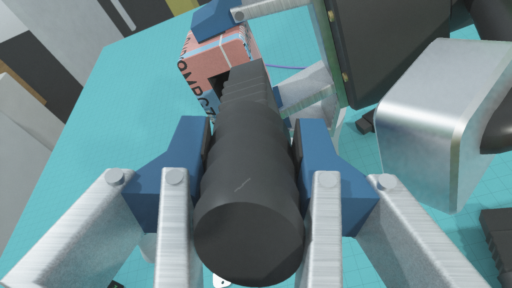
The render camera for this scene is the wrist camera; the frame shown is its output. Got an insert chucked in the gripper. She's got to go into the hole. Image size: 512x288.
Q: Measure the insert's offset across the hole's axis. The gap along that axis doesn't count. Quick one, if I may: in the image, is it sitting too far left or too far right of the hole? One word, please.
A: right

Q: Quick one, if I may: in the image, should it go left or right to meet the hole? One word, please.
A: left

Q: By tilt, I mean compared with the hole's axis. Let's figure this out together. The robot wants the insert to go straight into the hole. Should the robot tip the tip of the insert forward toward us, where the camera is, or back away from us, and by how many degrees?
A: Forward toward us, 8.2 degrees.

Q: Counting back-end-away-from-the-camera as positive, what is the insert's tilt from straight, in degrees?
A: -8.2 degrees

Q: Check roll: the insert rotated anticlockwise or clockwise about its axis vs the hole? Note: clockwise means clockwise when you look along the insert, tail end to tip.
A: Clockwise

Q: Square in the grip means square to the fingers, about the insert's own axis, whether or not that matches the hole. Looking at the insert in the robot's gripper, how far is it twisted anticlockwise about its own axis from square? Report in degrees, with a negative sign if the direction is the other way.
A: 19.4

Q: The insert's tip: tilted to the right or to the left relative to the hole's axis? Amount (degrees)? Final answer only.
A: 1.6 deg right

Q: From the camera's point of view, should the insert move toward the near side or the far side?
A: Toward the far side.

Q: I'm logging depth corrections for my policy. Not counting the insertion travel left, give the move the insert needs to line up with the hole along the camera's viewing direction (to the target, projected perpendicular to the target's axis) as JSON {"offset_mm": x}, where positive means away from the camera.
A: {"offset_mm": 9.8}

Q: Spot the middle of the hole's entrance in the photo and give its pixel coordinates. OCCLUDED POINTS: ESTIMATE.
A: [233, 92]

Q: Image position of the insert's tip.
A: [254, 84]

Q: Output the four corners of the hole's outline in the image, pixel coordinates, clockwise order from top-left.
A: [209, 79], [237, 68], [255, 105], [228, 114]

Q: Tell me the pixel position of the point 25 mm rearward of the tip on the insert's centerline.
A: [253, 107]

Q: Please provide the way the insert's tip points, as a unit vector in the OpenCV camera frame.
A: [0.01, -0.55, 0.84]

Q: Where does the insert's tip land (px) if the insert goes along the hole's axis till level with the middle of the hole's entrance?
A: [253, 77]
